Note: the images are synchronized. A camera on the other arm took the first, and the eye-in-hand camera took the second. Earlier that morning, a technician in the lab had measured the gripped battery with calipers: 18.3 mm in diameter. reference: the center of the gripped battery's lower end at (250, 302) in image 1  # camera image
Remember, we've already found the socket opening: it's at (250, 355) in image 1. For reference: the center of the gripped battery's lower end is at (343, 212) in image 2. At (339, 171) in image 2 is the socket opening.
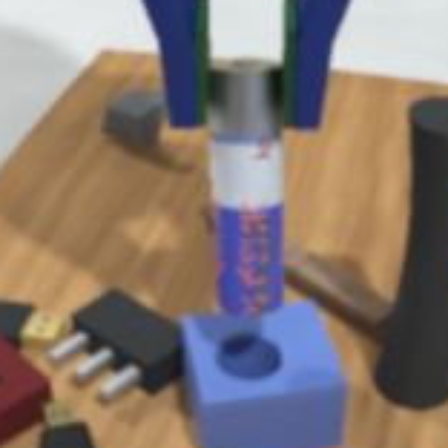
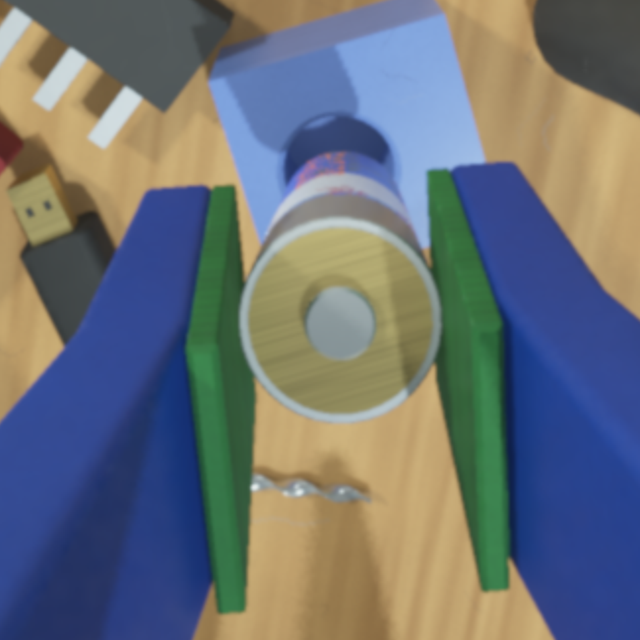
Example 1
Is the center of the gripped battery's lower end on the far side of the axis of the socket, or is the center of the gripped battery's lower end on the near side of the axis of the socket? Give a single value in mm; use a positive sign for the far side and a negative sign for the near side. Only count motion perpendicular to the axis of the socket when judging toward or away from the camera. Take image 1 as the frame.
0
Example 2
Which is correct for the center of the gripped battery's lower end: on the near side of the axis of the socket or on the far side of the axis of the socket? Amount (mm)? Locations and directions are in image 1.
0 mm
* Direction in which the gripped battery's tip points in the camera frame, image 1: [0.02, 0.87, 0.48]
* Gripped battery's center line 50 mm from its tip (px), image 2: (341, 284)
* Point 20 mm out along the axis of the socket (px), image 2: (343, 217)
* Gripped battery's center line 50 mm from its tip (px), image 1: (246, 121)
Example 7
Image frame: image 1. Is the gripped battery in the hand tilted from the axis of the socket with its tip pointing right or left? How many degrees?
Right, 1.1°
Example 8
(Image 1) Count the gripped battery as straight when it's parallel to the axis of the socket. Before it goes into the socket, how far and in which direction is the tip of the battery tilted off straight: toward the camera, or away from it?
13.3° toward the camera
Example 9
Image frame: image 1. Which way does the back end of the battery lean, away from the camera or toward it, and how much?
Away from the camera, 13.3 degrees.
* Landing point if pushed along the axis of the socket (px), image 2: (339, 170)
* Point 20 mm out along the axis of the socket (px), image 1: (250, 299)
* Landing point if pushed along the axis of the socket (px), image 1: (250, 354)
